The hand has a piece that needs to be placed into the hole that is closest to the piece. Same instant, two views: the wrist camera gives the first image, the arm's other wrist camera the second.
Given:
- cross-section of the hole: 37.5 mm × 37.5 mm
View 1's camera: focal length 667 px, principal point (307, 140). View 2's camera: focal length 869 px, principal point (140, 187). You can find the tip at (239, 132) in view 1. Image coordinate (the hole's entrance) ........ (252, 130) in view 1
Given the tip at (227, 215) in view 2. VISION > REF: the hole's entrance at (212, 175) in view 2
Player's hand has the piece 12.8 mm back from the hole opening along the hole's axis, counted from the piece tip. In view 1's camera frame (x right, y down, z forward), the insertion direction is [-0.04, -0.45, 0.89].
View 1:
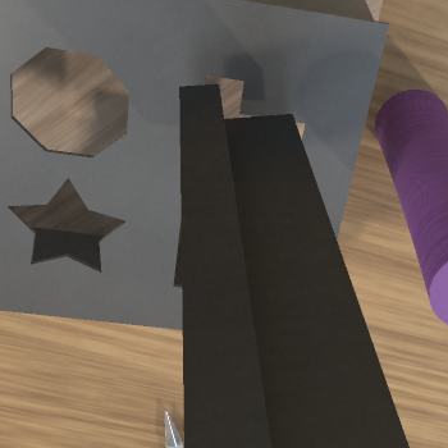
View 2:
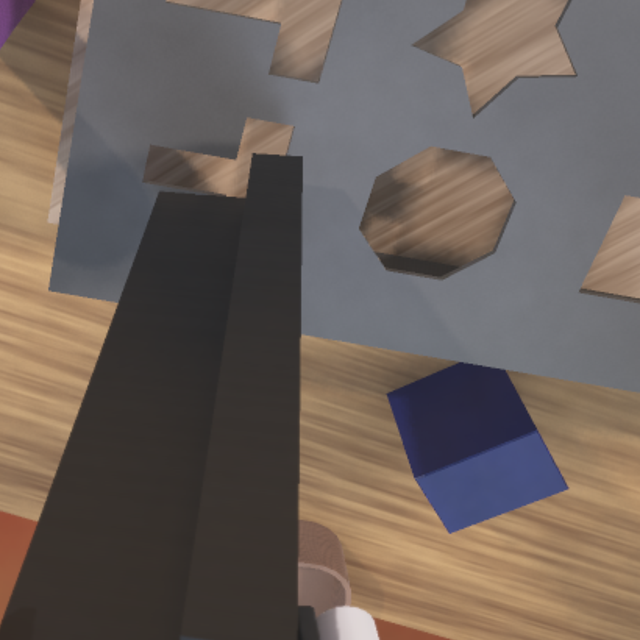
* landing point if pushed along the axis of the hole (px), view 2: (224, 194)
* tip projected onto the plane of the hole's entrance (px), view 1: (241, 116)
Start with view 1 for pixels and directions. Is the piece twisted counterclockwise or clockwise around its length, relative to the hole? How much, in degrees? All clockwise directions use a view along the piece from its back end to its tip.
counterclockwise, 10 deg
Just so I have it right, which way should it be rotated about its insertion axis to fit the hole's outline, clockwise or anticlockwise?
Clockwise
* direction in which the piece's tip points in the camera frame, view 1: [-0.17, -0.47, 0.87]
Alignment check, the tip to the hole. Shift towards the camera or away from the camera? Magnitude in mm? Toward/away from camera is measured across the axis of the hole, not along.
away, 5.2 mm
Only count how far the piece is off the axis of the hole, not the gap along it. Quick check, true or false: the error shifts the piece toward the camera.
True
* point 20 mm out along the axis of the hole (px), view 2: (215, 208)
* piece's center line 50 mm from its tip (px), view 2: (208, 317)
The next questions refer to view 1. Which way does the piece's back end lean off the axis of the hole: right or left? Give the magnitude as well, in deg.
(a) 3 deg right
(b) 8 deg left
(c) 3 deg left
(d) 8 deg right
d
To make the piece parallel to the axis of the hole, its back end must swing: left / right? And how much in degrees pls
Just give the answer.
left, 8 deg
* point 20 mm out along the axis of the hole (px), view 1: (249, 157)
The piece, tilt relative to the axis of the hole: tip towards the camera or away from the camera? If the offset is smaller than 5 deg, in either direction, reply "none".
none
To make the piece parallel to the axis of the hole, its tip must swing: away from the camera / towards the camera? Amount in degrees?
0 deg
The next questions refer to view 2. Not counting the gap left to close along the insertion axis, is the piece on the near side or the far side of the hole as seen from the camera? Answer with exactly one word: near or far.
far
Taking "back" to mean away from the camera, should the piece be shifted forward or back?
forward
